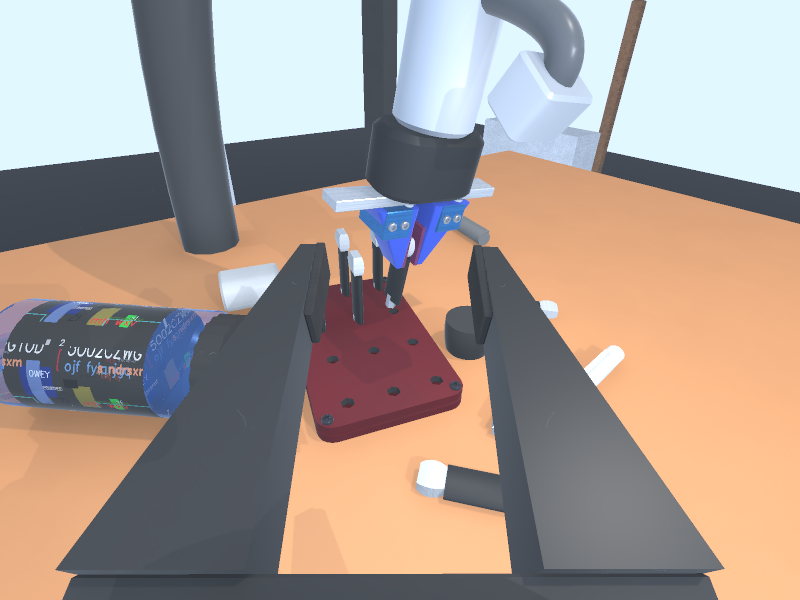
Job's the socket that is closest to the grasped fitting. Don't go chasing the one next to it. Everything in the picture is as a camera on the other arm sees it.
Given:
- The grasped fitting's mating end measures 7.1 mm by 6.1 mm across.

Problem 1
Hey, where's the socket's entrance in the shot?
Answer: x=393, y=311

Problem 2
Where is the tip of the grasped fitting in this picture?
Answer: x=390, y=305

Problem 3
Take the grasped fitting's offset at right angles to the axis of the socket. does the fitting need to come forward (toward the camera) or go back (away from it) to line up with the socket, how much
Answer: back, 3.0 mm

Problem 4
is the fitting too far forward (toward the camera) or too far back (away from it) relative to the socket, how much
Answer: too far forward, 3.0 mm

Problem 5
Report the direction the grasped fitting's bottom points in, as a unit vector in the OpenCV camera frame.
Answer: [-0.19, 0.79, 0.58]

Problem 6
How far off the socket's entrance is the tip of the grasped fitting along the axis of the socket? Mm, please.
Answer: 6.8 mm

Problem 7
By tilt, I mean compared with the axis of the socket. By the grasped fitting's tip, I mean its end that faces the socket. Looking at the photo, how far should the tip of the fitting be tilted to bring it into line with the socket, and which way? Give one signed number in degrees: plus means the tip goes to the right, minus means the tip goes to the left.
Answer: 10°

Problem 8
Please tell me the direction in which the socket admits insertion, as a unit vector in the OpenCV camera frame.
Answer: [-0.03, 0.85, 0.53]

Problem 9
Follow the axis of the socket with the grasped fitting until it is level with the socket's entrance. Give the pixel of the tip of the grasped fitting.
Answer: x=390, y=313

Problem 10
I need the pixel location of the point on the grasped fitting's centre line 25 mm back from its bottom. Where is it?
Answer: x=396, y=275

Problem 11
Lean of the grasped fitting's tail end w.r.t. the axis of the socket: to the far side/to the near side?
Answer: Near side

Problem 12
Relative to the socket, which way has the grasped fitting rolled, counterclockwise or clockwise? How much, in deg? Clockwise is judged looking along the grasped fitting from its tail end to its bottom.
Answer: Hard to tell from this view: probably between 7° clockwise and 34° counterclockwise. I'd look again from closer, or from another side.
